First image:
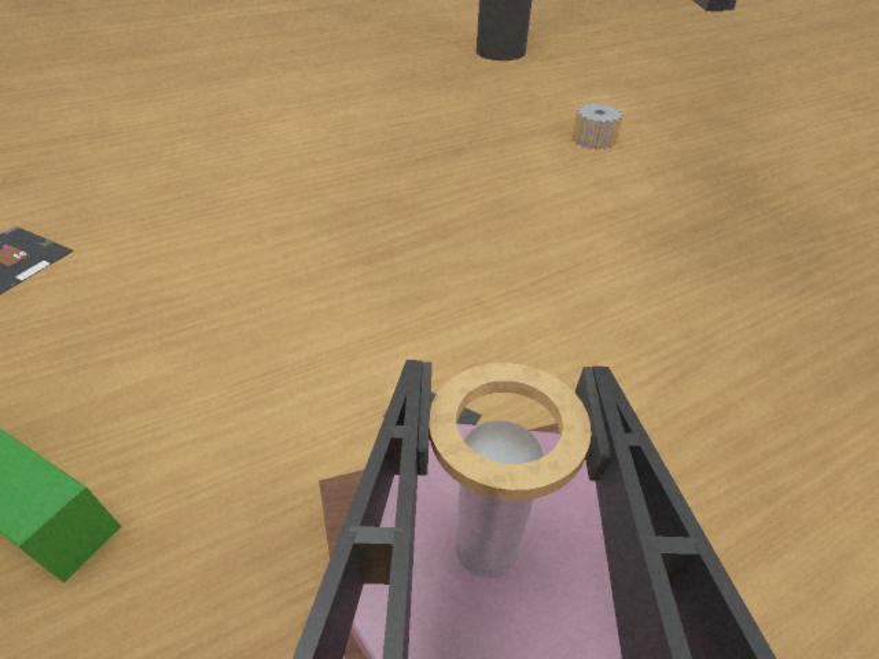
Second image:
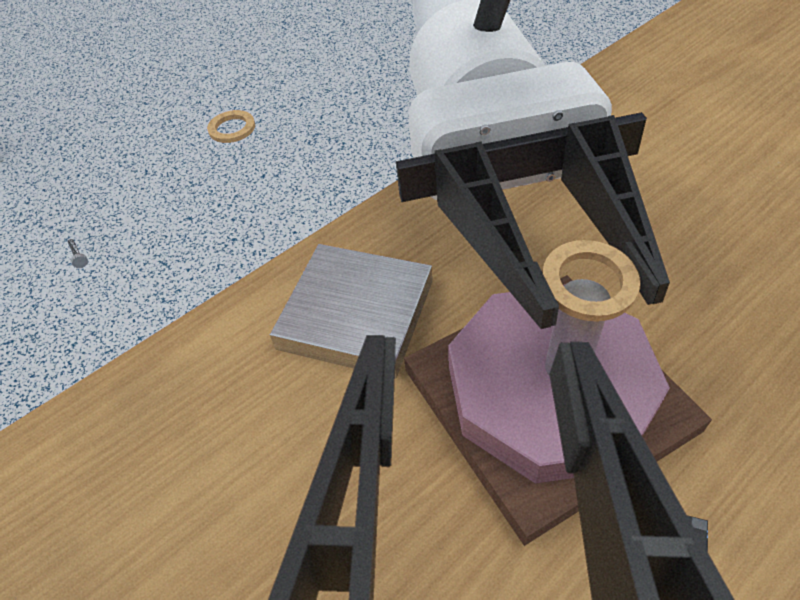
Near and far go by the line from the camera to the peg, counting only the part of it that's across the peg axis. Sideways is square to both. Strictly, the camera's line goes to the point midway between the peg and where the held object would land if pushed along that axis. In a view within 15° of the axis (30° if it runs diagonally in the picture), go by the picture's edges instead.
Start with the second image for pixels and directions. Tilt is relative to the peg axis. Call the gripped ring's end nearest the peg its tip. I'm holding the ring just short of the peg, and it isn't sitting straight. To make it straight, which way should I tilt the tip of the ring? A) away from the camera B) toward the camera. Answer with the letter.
B

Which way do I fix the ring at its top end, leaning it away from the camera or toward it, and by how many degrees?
Away from the camera, 2°

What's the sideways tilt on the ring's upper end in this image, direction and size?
Right, 3°

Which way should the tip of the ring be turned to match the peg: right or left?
Right

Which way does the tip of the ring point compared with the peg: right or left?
Left
